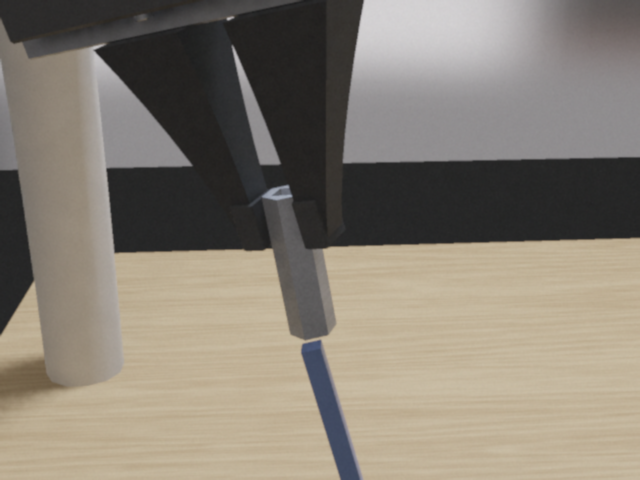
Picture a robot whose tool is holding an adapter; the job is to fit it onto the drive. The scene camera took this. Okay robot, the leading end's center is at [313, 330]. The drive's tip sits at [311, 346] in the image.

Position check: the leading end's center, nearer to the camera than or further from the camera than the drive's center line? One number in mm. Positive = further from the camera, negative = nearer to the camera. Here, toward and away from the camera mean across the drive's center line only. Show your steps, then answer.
Leading end at [313, 330], drive at [311, 346]
Gap along the axis ≈ 9.5 mm
Pushed straight on, it lands at [322, 358]
Its miss has a component of 14.8 px nearer to the camera
Scale that way ≈ 1.45 px/mm
Offset = 14.8 / 1.45 = 10.2 mm
=> -10.2
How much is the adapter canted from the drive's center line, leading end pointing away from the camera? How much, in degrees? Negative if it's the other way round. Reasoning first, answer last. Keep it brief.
Leading end at [313, 330]
30 mm back along its center line: [294, 234]
If it were straight, that would be at [285, 236]
The difference has a component of 0.5 px nearer to the camera
At about 1.08 px/mm, that's 0.5 / 1.08 = 0.5 mm
Its rear end leans asin(0.5 / 30) = 1° that way, so its leading end points further from the camera
=> +1
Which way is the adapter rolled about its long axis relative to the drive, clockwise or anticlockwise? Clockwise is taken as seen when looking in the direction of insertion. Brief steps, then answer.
Across its leading end, its midline runs from [294, 330] to [333, 330]
Matched to the drive, that would run from [293, 332] to [334, 327]
So it's rolled about 18° clockwise
=> clockwise
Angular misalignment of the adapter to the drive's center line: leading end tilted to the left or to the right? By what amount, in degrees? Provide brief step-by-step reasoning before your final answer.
Leading end at [313, 330]
30 mm back along its center line: [294, 234]
If it were straight, that would be at [285, 236]
The difference has a component of 9.7 px to the right
At about 3.57 px/mm, that's 9.7 / 3.57 = 2.7 mm
Its rear end leans asin(2.7 / 30) = 5° that way, so its leading end points to the left
=> left, 5 deg
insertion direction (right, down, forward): [0.26, 0.91, 0.32]
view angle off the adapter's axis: 65 deg
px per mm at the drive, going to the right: 3.3
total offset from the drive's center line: 10.5 mm
